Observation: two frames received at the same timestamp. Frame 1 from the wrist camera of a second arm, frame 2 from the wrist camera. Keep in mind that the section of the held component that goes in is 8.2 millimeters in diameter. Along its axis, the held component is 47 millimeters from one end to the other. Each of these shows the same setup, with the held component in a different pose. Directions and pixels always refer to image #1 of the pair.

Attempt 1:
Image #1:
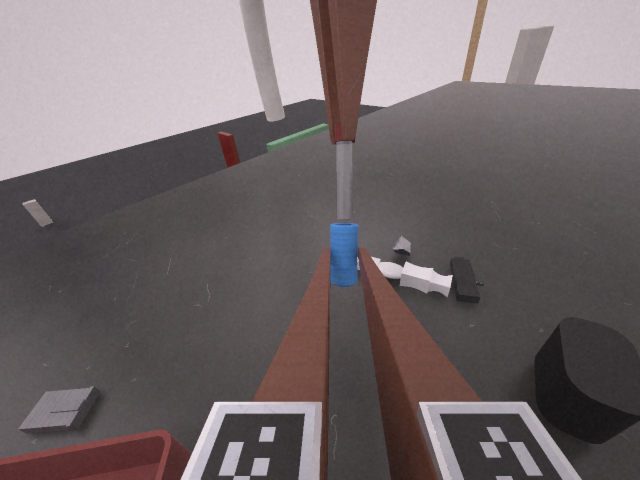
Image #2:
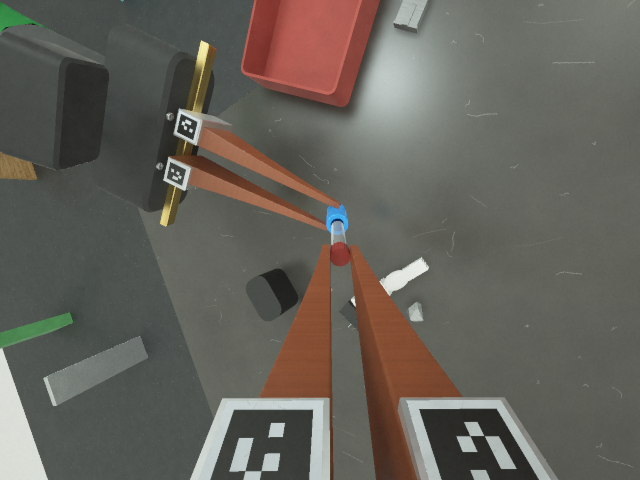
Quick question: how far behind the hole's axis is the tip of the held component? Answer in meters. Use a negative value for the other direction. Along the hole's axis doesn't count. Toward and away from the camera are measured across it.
0.0000

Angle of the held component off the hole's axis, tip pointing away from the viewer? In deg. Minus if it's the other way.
0

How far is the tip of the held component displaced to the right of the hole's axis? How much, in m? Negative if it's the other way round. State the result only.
0.0000

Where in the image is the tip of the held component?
[344, 219]

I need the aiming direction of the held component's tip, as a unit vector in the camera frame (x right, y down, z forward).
[0.00, 0.98, 0.18]

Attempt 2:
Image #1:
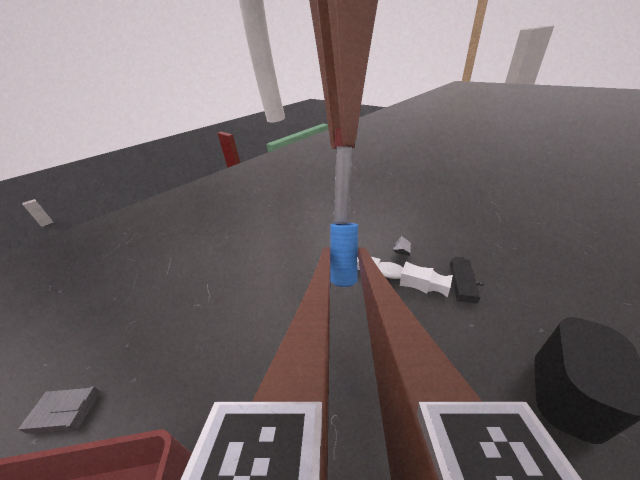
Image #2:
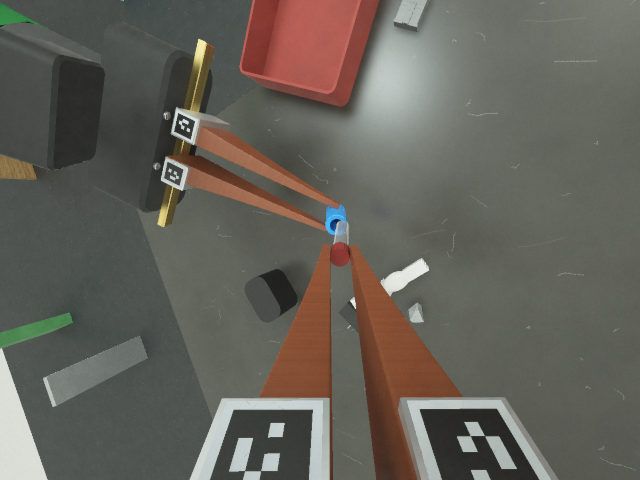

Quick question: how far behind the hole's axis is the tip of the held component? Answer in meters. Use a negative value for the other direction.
+0.0034

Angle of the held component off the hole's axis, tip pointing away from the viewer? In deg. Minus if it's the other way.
+4

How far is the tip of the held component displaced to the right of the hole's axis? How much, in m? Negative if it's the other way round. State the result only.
-0.0018

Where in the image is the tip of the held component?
[340, 222]

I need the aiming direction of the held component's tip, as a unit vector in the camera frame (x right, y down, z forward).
[-0.04, 0.97, 0.24]

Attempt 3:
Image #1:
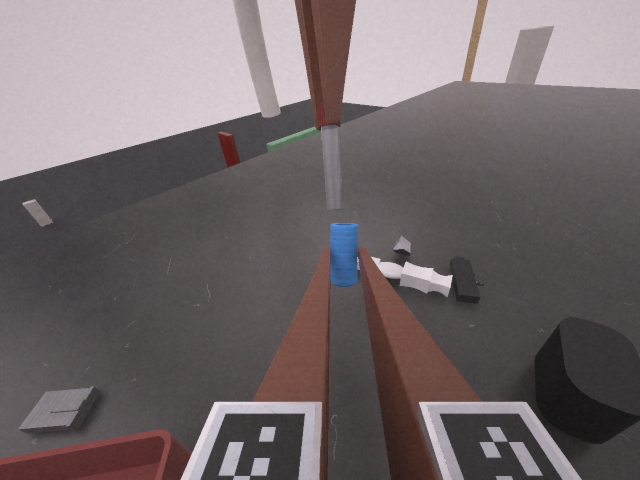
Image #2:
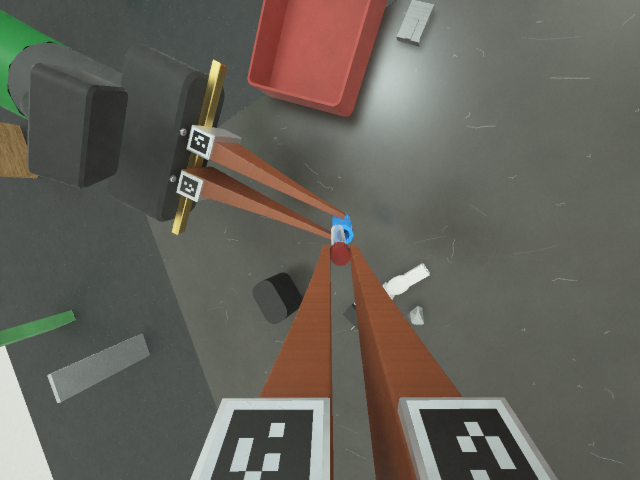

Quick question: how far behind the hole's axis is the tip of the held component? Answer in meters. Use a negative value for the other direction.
-0.0070

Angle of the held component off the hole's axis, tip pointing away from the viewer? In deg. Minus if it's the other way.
+2

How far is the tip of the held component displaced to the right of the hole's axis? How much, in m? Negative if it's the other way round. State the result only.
-0.0046

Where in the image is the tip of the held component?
[335, 209]

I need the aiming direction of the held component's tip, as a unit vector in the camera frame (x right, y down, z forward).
[0.07, 0.98, 0.21]

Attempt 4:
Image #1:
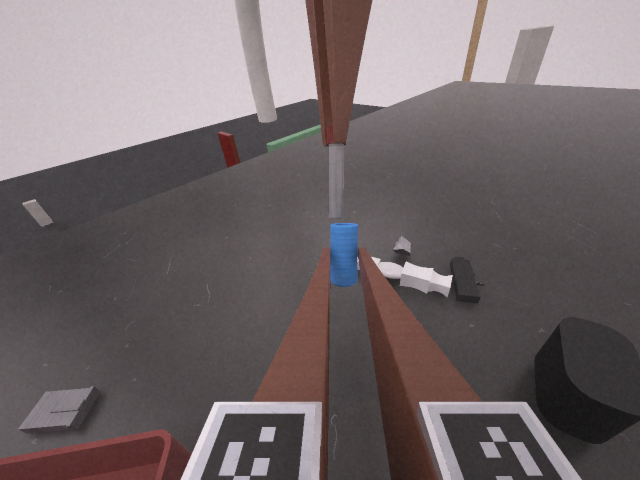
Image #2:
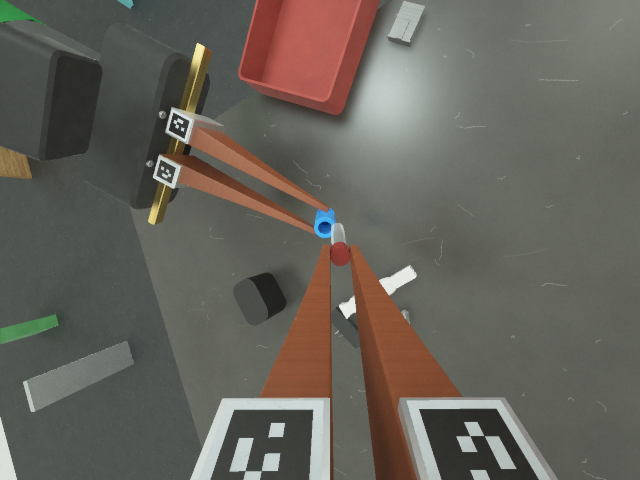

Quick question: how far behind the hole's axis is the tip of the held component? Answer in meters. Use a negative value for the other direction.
+0.0071

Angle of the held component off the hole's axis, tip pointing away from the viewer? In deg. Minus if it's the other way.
0

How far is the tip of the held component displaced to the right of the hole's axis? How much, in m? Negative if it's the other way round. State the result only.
-0.0044

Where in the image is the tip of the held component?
[336, 218]

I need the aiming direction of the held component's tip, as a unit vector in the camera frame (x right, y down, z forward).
[0.00, 0.98, 0.18]

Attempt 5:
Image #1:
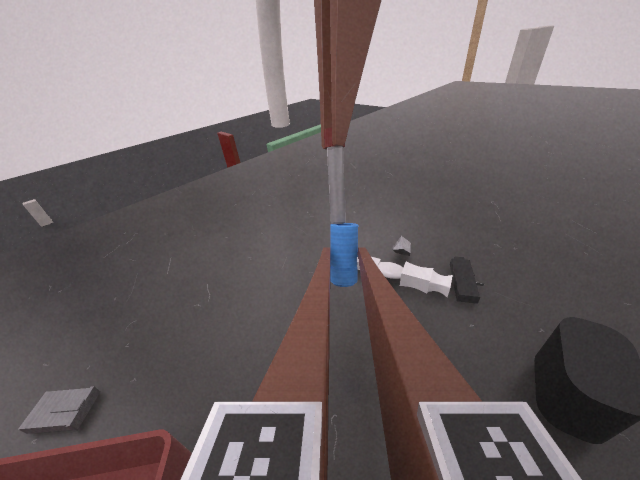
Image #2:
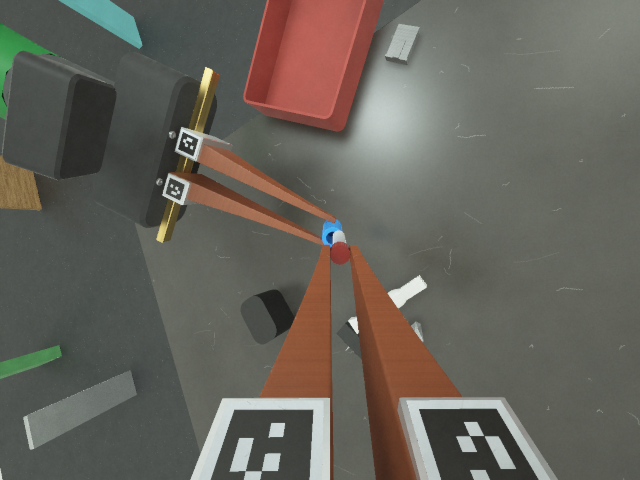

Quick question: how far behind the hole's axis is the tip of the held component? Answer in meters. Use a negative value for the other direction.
+0.0029

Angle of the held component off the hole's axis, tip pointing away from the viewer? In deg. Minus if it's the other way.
+3

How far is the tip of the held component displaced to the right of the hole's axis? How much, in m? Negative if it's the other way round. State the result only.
-0.0031

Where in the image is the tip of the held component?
[338, 222]

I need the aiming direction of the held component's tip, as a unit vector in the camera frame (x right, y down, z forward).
[0.05, 0.97, 0.22]
